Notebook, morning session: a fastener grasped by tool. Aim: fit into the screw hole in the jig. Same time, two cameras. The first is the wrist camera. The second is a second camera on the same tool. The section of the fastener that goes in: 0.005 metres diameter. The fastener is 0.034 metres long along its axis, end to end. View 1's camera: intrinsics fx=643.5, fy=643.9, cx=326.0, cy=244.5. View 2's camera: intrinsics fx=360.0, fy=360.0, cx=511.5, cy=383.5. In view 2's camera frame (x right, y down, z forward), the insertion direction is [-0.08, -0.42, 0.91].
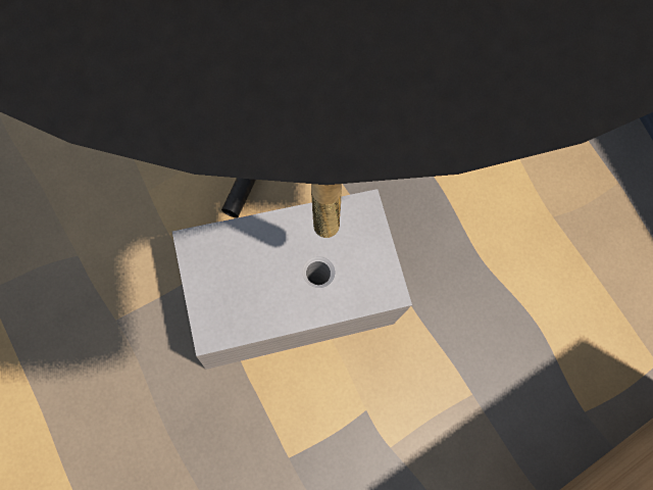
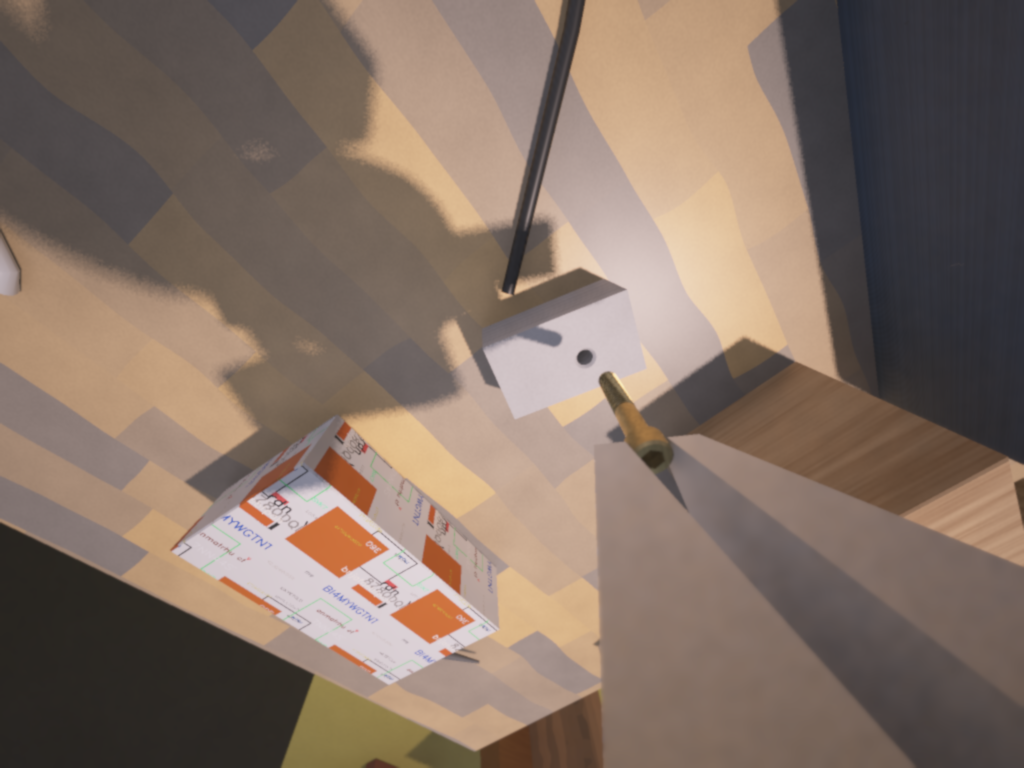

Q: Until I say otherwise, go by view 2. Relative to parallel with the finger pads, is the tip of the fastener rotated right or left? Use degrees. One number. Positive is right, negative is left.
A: 0
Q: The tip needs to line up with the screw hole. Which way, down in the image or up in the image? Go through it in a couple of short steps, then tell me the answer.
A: Tip at (607, 379), screw hole at (585, 358)
Gap along the axis ≈ 22.6 mm
Pushed straight in, it lands at (584, 350)
Its miss has a component of 7.6 px up in the image
Scale that way ≈ 2.94 px/mm
Offset = 7.6 / 2.94 = 2.6 mm
Answer: down
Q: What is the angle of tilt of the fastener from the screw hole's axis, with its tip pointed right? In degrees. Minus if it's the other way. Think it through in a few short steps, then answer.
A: Tip at (607, 379)
30 mm back along its center line: (645, 446)
If it were straight, that would be at (658, 443)
The difference has a component of 13.0 px left
At about 5.14 px/mm, that's 13.0 / 5.14 = 2.5 mm
Its rear end leans asin(2.5 / 30) = 5° that way, so its tip points right
Answer: 5
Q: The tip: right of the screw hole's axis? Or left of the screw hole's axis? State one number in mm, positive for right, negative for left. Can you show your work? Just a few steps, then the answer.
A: Tip at (607, 379), screw hole at (585, 358)
Gap along the axis ≈ 22.6 mm
Pushed straight in, it lands at (584, 350)
Its miss has a component of 1.7 px left
Scale that way ≈ 3.05 px/mm
Offset = 1.7 / 3.05 = 0.6 mm
Answer: -0.6
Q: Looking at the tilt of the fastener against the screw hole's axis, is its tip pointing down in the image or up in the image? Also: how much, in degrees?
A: up, 1 degree
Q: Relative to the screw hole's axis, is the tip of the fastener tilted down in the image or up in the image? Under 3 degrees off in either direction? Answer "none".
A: none
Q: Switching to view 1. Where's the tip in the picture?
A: (326, 226)
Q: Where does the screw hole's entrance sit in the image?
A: (318, 272)
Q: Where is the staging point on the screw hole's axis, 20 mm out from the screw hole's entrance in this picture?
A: (326, 243)
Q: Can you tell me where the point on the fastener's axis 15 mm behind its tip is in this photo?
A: (326, 195)
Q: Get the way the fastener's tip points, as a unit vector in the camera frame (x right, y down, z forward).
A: [0.00, 0.30, 0.95]
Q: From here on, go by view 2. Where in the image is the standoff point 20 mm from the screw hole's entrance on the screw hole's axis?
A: (605, 384)
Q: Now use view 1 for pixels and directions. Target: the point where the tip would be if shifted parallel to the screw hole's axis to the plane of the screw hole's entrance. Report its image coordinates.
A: (317, 260)
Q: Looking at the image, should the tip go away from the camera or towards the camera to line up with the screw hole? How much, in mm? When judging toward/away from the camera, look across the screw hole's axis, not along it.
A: towards, 2.5 mm
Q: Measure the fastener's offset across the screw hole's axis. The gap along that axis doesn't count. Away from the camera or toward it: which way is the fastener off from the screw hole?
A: away
